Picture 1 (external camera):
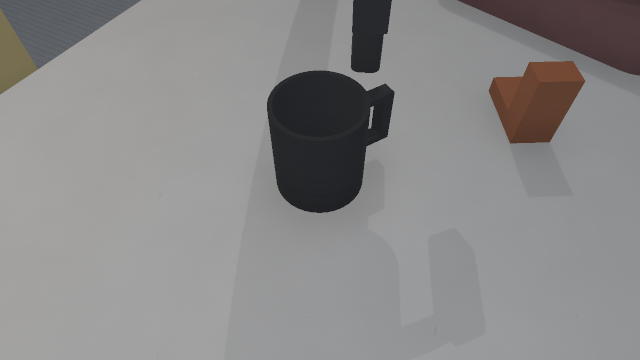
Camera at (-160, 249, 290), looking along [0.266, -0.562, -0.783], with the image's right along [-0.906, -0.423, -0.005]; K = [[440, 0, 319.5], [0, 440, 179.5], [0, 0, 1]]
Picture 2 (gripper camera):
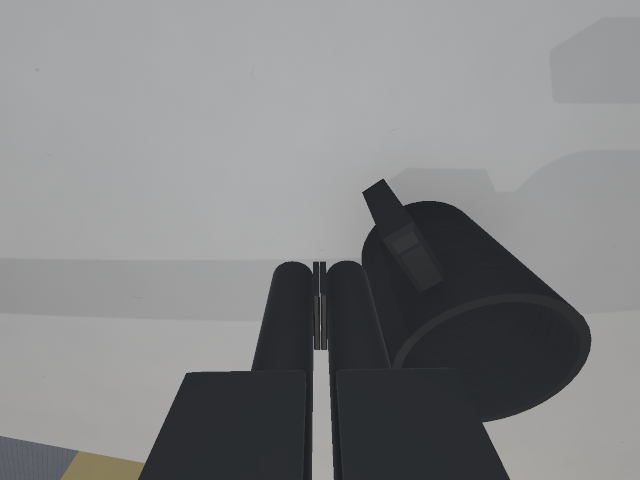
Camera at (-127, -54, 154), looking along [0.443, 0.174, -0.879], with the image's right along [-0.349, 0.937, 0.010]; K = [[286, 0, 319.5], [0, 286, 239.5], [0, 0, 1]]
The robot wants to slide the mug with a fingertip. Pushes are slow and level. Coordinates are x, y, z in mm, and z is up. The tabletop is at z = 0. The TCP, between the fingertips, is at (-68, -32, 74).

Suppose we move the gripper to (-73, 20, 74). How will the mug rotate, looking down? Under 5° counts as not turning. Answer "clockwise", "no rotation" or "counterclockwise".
clockwise

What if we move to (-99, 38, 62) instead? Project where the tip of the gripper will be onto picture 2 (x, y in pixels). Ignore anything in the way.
(519, 257)

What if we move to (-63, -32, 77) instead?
(314, 306)

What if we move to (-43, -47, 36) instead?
(273, 269)

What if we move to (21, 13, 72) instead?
(341, 437)
